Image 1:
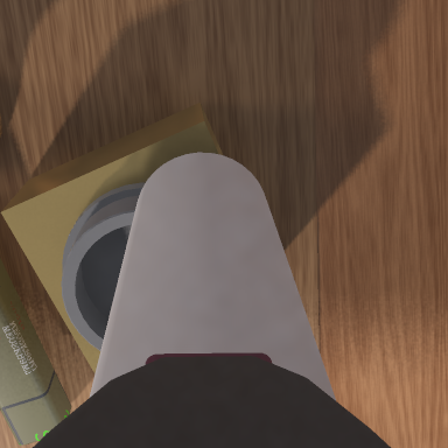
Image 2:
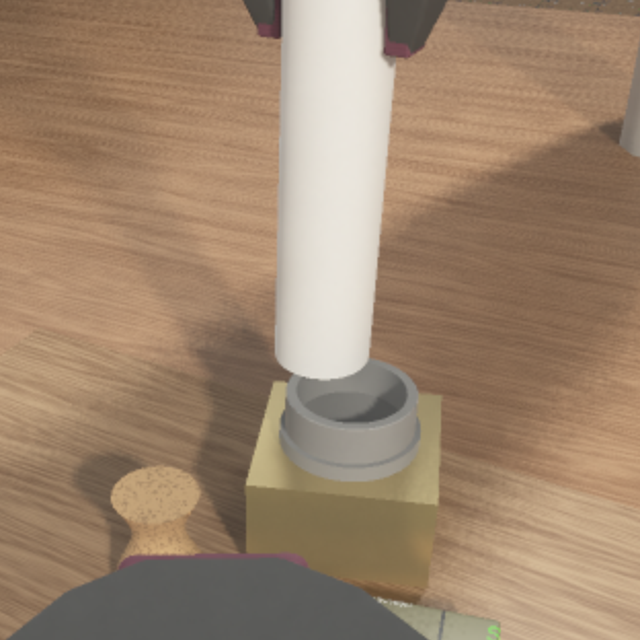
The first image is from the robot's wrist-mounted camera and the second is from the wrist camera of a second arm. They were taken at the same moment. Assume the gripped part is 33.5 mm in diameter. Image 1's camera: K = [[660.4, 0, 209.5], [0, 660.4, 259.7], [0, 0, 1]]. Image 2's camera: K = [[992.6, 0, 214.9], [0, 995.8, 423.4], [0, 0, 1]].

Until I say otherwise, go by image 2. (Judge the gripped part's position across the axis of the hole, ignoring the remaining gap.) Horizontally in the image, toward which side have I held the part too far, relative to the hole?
The left.

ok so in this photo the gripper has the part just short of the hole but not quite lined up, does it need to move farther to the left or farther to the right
farther to the right

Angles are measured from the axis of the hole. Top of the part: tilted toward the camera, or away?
Toward

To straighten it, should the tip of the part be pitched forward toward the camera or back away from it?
The tip should be pitched forward toward the camera.

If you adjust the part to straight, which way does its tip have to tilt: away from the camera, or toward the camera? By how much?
Toward the camera, 2 degrees

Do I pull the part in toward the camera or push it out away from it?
Pull it in toward the camera, 22.6 mm.

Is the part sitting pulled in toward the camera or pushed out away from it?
Pushed out away from the camera, 22.6 mm.

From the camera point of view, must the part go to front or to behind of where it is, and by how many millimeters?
To front, 22.6 mm
